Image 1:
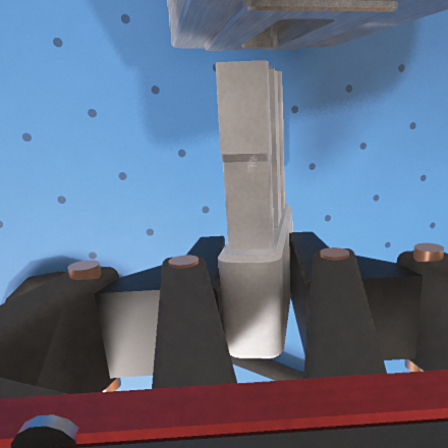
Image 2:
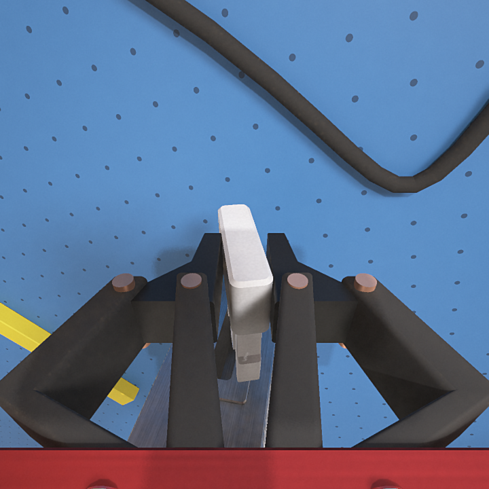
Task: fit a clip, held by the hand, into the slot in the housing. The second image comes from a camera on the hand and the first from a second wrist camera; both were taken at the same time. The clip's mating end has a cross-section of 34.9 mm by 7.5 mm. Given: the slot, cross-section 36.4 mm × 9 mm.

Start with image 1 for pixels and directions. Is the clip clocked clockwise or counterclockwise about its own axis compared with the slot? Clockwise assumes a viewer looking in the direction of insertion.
counterclockwise
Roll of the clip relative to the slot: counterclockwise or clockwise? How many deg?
counterclockwise, 20°
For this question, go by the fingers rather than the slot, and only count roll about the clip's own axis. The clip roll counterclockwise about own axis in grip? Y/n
yes
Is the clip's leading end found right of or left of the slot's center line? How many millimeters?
left, 4.6 mm
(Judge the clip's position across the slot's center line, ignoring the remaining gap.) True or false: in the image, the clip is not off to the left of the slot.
False
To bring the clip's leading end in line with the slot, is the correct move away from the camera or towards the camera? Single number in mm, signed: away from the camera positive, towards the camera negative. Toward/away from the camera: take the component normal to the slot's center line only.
6.5
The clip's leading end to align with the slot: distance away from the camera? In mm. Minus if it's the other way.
6.5
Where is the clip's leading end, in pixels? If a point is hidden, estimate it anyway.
[254, 68]
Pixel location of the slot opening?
[278, 36]
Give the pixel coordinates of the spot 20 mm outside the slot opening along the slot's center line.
[281, 147]
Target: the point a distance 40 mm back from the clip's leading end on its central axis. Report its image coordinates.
[263, 278]
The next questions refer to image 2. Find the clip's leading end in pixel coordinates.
[241, 340]
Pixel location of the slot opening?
[229, 336]
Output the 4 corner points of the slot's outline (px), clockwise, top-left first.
[229, 301], [248, 304], [230, 381], [205, 376]
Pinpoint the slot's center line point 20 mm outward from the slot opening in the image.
[228, 301]
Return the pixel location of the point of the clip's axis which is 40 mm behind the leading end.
[241, 256]
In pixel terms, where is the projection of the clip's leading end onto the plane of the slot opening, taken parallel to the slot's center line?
[242, 350]
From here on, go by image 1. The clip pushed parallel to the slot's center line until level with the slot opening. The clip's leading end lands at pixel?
[252, 31]
